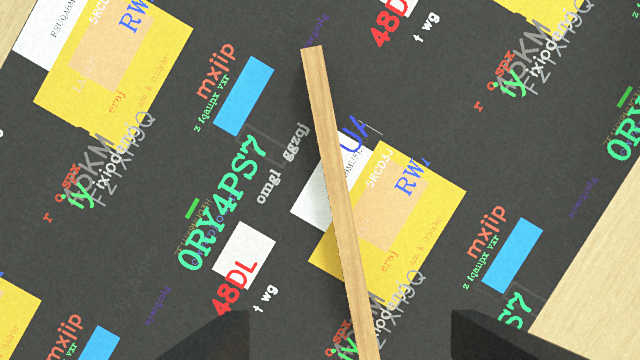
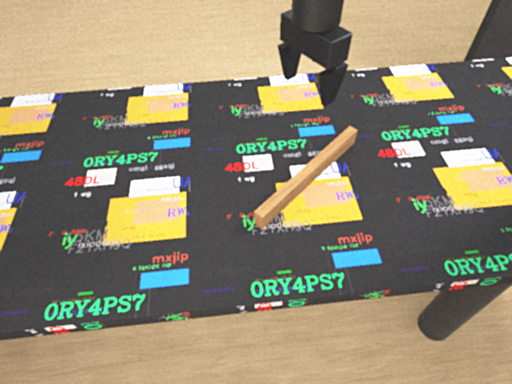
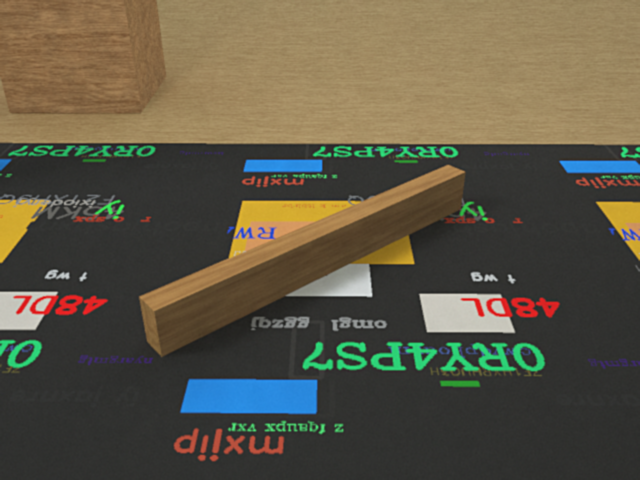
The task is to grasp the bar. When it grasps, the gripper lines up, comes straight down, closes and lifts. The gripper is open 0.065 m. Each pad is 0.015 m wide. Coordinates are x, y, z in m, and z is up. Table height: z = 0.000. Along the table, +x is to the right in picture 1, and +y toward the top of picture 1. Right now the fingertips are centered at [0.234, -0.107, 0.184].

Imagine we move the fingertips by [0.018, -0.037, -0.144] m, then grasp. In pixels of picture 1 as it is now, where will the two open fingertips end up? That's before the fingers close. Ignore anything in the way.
[313, 282] and [398, 282]

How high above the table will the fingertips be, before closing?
0.039 m

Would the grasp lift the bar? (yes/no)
no
